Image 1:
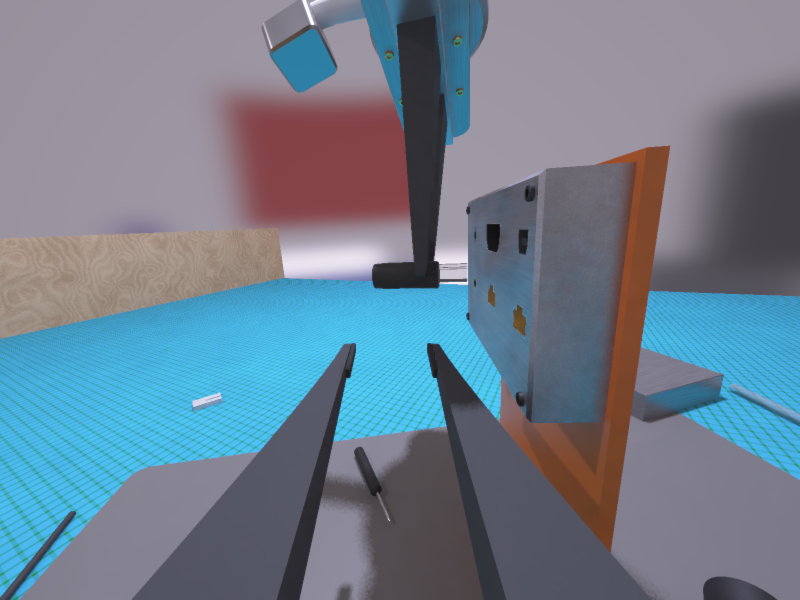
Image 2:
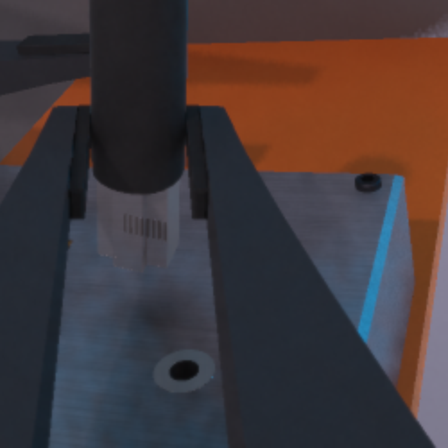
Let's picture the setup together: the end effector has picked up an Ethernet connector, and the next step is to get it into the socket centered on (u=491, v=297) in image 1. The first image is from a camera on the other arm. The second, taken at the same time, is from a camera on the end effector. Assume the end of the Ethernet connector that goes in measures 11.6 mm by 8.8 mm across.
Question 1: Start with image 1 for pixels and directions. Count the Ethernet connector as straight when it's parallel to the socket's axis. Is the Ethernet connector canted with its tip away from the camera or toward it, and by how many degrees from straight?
Tip toward the camera, 10.4°
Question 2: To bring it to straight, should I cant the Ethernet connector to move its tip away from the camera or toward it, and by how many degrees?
Tip away from the camera, 10.4°
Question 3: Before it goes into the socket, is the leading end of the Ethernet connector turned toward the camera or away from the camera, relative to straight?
toward
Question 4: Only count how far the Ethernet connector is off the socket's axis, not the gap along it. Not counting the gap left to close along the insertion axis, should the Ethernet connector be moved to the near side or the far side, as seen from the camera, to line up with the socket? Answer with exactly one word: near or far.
near
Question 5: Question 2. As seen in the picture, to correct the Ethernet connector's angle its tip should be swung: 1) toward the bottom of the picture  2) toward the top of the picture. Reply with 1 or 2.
2
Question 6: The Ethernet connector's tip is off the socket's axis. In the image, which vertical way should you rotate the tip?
Up
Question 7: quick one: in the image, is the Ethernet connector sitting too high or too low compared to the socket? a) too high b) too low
a
